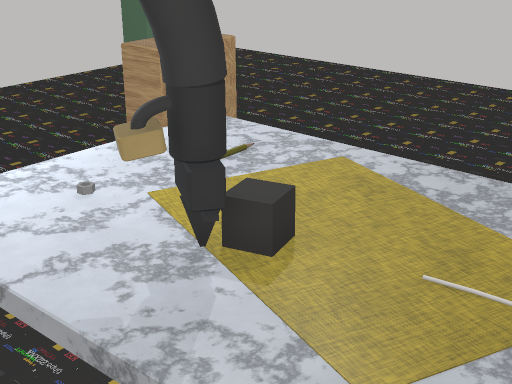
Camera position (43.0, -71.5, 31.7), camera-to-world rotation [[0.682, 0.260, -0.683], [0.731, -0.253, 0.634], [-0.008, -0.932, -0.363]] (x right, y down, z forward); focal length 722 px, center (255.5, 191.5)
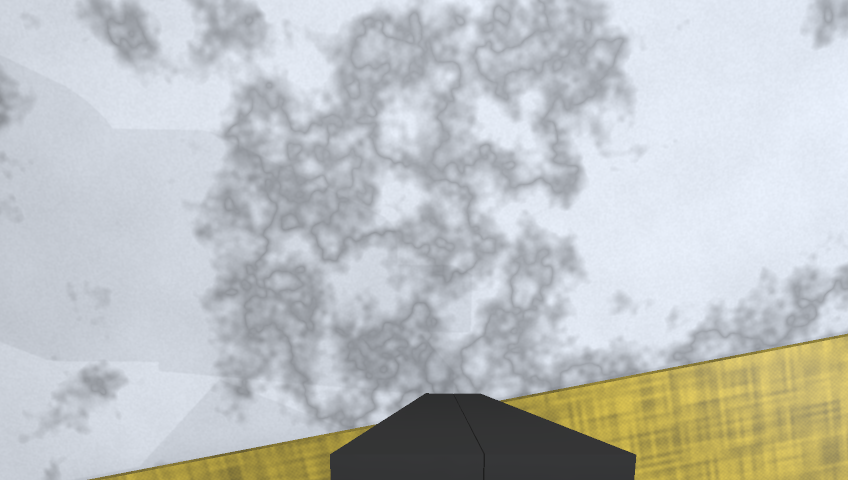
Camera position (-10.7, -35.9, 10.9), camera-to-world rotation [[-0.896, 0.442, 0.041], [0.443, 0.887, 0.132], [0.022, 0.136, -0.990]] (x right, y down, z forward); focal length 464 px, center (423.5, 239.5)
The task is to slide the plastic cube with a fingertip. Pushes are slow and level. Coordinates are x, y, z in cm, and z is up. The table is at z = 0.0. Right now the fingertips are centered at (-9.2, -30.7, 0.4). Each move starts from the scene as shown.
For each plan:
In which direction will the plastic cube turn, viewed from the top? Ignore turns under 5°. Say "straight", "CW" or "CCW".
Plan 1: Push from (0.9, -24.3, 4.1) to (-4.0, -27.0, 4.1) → CW
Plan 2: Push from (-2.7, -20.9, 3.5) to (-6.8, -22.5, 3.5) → CCW
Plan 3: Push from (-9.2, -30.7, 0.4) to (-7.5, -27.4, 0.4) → straight
